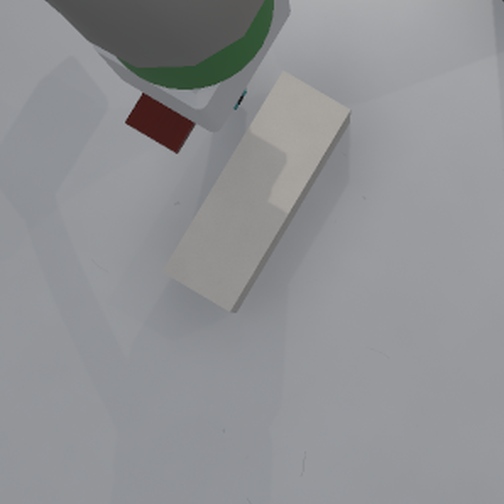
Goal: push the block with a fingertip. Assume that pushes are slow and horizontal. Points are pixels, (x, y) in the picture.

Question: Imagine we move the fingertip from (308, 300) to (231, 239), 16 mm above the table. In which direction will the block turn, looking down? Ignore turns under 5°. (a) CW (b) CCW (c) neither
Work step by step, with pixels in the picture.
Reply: In the picture, it goes mostly left.
The center of mass is at (259, 194).
The push's line passes below the center of mass.
Pushing left, below the center of mass, turns it clockwise.
Answer: a
